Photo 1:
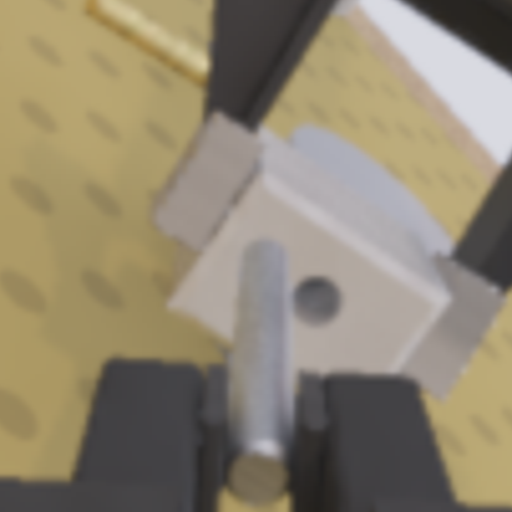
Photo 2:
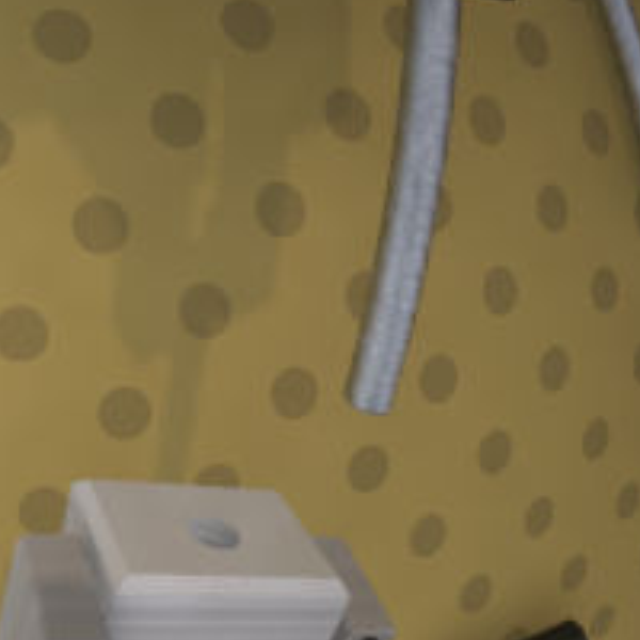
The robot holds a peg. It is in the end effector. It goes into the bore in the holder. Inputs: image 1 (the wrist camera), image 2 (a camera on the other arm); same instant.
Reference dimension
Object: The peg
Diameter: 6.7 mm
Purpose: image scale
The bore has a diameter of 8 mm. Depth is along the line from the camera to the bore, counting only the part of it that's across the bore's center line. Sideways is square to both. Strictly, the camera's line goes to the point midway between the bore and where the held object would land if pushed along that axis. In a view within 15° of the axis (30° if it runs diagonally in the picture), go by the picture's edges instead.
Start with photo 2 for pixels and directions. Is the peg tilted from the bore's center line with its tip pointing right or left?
right
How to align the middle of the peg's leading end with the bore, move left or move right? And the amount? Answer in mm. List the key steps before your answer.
Tip at [365, 407], bore at [213, 532]
Gap along the axis ≈ 22.9 mm
Pushed straight in, it lands at [310, 558]
Its miss has a component of 100.6 px right
Scale that way ≈ 7.03 px/mm
Offset = 100.6 / 7.03 = 14.3 mm
Answer: 14.3 mm left
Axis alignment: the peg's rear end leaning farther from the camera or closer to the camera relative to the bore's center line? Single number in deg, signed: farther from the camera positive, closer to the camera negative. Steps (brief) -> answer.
If it were straight, the peg would be seen about 73° from end-on
It's seen about 75° from end-on
Its rear end leans 75 - 73 = 2° farther from the camera, so its tip points closer to the camera
Answer: 2
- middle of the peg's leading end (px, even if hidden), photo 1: [265, 260]
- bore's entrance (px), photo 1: [316, 301]
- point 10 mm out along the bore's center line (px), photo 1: [319, 320]
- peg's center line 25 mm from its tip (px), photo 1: [263, 320]
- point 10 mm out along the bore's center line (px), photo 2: [233, 468]
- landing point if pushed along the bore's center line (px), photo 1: [262, 222]
